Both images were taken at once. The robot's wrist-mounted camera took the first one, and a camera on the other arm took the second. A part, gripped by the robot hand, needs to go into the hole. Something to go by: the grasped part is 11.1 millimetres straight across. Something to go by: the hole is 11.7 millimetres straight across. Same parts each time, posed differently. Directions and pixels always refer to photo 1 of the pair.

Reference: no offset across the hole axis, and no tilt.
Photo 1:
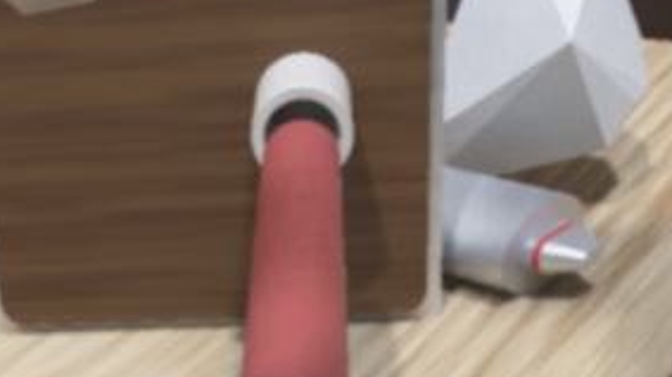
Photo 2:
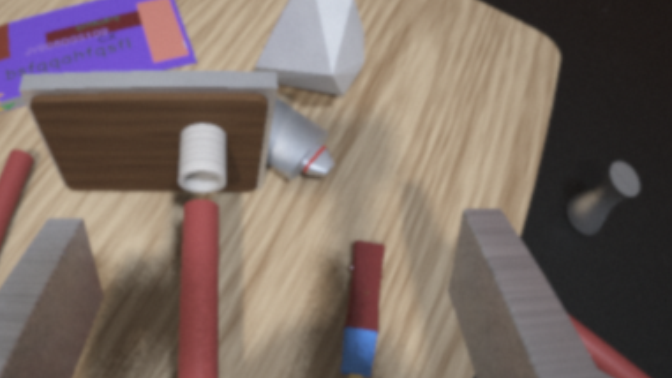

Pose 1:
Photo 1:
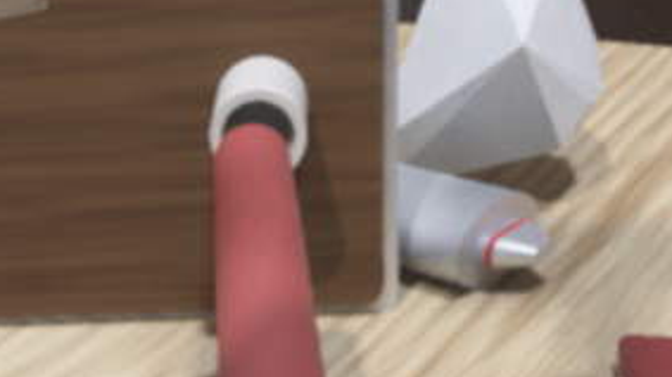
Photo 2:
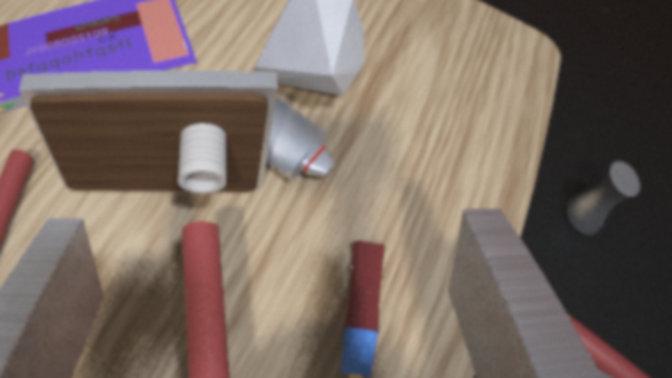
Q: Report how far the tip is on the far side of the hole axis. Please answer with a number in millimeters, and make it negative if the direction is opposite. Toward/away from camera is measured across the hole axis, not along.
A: -2.4

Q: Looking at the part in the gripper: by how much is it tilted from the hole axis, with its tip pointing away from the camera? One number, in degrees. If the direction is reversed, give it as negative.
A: 1

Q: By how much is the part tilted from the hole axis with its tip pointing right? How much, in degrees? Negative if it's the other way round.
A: -4
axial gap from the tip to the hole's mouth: 17.4 mm

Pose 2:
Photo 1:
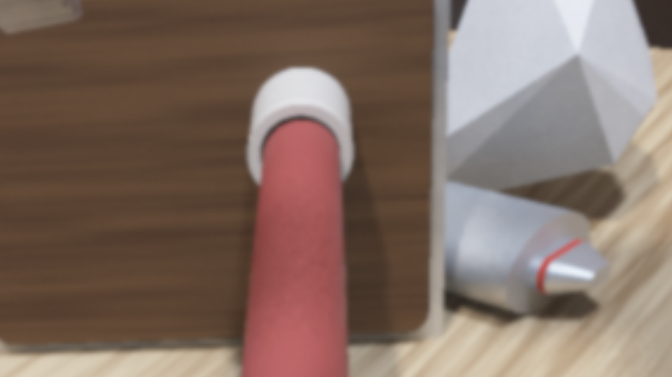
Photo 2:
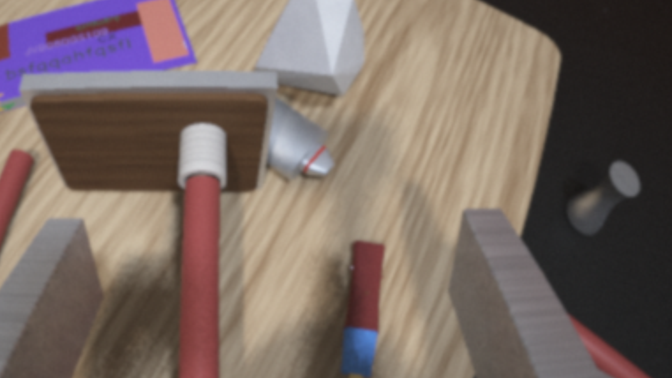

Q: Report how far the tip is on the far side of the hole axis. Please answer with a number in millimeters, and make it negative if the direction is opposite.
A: 0.2

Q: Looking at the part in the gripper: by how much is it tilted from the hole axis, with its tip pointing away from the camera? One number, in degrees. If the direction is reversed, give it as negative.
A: 0

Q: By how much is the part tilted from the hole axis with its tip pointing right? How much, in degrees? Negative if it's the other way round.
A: 0
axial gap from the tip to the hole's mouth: 0.9 mm
